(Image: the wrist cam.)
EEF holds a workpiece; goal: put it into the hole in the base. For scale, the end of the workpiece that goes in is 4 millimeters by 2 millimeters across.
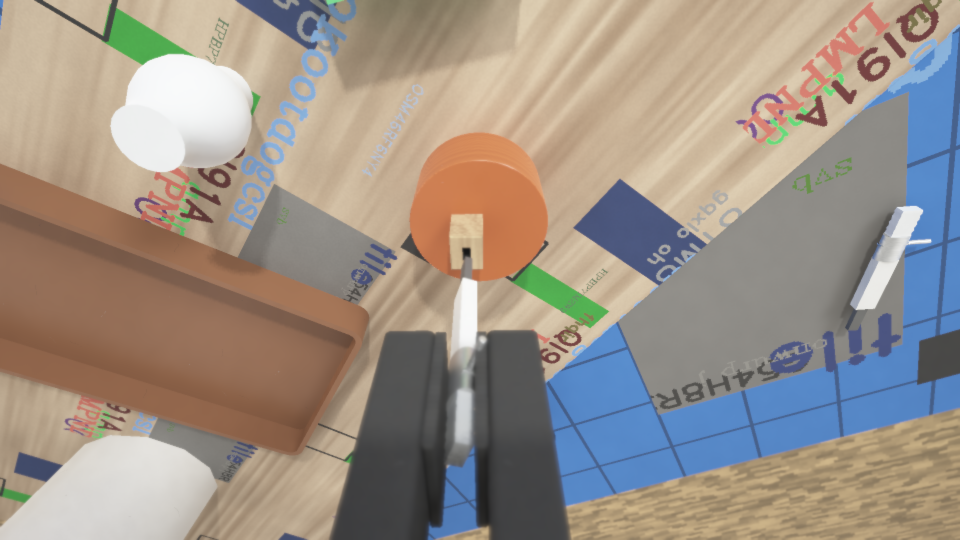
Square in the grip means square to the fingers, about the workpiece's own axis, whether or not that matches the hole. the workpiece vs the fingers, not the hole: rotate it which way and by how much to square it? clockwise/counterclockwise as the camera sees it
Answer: counterclockwise, 19°
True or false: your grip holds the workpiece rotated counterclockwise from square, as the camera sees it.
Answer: False
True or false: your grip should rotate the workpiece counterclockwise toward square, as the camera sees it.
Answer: True
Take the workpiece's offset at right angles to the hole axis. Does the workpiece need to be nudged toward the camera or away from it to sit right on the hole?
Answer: Away from it
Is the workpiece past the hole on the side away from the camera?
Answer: No
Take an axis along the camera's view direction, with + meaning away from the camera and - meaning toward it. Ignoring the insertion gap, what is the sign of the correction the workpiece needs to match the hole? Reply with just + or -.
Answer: +
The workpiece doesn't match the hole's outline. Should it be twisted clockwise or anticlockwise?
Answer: anticlockwise
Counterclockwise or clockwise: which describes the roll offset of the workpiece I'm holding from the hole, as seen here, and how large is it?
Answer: Clockwise, 19°.
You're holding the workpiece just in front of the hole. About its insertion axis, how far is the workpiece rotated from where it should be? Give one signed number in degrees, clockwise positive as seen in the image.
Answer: +19°
